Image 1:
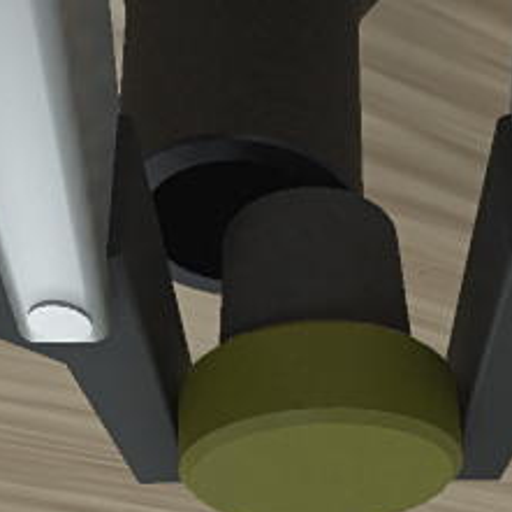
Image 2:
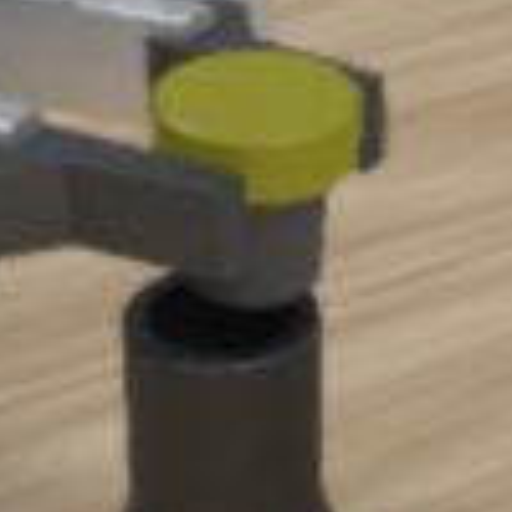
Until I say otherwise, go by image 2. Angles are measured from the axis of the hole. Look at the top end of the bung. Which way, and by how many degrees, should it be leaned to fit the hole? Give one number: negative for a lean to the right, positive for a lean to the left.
+2°
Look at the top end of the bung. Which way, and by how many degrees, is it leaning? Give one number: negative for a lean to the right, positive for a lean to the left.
-2°
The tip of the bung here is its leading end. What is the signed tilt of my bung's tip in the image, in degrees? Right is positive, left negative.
-2°
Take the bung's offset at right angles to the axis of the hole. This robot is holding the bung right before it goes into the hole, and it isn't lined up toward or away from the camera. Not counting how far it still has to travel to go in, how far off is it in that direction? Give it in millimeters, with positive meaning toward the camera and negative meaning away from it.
-6.2 mm
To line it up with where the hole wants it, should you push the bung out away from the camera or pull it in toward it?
Pull in
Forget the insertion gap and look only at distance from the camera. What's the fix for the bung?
Move it toward the camera.
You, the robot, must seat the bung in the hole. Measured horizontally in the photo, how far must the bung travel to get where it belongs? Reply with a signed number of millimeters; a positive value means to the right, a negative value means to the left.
-4.4 mm
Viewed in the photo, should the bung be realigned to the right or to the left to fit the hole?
Left
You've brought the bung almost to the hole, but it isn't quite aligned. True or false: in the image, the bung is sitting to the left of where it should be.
False
